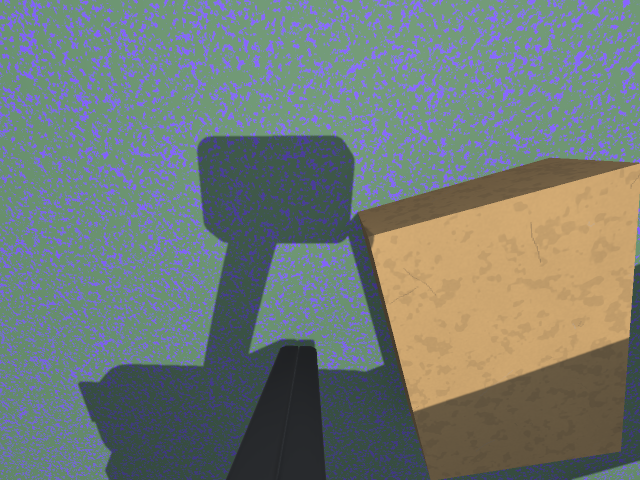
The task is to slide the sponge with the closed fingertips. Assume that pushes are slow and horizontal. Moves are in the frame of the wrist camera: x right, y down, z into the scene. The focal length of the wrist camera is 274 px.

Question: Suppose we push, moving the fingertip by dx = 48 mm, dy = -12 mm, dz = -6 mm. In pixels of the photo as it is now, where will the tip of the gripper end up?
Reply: (433, 324)

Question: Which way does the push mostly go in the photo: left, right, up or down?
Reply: right

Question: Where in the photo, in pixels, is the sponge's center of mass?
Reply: (486, 329)

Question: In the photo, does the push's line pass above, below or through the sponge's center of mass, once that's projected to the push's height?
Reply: Through it

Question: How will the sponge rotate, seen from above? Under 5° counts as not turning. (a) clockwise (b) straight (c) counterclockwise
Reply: b

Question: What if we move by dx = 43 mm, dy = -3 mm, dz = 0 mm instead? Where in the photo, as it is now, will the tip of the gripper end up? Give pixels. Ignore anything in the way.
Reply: (414, 344)
